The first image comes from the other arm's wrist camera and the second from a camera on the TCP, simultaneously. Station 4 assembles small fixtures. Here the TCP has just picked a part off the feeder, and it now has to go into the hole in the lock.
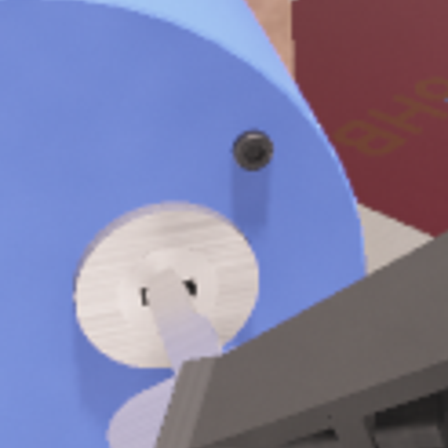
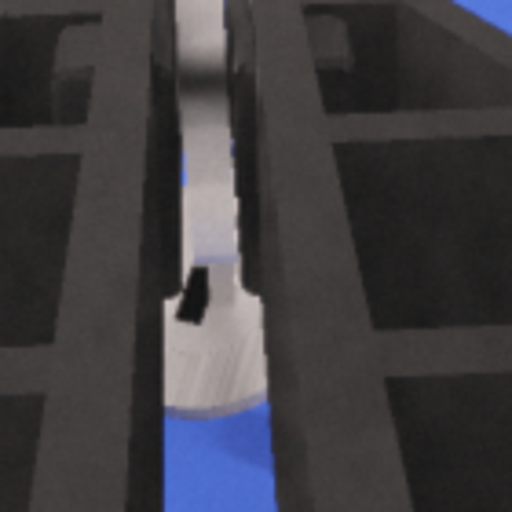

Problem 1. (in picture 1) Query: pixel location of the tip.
[167, 276]
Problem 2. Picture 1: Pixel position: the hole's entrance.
[168, 292]
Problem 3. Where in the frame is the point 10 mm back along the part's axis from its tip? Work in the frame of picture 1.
[186, 322]
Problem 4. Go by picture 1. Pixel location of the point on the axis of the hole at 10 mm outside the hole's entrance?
[187, 338]
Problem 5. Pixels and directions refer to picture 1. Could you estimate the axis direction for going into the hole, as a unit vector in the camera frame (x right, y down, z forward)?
[-0.31, -0.61, 0.73]
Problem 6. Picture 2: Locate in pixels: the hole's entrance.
[198, 290]
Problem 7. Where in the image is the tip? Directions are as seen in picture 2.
[223, 295]
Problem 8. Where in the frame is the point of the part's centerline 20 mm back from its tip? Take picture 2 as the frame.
[213, 158]
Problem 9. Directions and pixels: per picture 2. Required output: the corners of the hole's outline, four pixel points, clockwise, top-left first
[195, 255], [222, 261], [201, 326], [172, 320]
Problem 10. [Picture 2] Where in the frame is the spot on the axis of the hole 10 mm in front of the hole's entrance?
[191, 224]
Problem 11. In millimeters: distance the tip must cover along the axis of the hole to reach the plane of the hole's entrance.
0 mm
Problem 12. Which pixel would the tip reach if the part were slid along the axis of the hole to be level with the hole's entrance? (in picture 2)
[223, 296]
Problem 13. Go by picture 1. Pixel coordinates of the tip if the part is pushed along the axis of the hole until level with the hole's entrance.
[167, 275]
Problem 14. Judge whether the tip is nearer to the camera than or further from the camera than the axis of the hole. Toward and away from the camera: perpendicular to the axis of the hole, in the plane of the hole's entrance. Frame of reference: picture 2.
Nearer
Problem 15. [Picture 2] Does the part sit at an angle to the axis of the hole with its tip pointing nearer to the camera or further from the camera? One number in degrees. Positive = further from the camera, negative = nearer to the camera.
0.2
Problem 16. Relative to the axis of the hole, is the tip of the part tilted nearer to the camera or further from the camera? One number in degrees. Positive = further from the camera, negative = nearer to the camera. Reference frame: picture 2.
0.2
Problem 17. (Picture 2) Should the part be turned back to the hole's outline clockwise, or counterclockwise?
clockwise
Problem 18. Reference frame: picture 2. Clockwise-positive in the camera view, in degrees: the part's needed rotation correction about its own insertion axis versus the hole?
18.2°
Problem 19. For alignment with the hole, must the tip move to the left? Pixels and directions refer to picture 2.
Yes
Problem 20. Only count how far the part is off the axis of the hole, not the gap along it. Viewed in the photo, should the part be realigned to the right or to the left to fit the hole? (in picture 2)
Left
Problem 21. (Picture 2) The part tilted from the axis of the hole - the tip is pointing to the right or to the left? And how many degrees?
0.4° left
